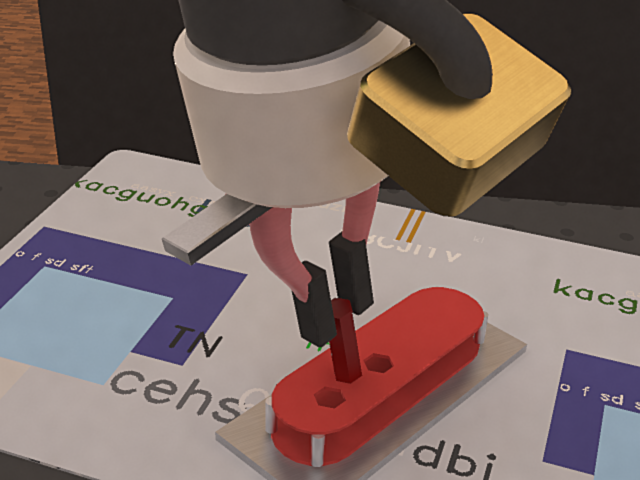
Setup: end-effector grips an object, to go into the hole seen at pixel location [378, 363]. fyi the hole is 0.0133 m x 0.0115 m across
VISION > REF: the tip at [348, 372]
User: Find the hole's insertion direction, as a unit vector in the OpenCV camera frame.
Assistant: [-0.04, 0.83, 0.55]

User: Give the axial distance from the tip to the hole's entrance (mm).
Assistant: 1.3 mm

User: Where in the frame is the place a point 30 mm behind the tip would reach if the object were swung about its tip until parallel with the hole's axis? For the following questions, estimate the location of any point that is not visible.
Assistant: [351, 314]

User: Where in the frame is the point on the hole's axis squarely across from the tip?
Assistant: [378, 360]

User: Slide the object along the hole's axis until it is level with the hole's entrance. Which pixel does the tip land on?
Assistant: [347, 375]

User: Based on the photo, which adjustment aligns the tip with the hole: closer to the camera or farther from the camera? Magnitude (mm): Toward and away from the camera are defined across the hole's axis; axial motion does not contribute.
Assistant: farther, 9.3 mm

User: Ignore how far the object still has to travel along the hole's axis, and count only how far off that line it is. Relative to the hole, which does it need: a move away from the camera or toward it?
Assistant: away

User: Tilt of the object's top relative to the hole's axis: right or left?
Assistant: left

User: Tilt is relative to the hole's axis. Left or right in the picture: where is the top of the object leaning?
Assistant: Left

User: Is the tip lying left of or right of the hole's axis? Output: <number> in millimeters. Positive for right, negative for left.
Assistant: -12.3

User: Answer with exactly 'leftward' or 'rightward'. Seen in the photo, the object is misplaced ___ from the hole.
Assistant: leftward

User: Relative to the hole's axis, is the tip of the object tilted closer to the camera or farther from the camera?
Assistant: farther

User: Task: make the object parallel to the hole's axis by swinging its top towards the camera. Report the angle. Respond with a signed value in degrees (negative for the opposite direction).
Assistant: -6
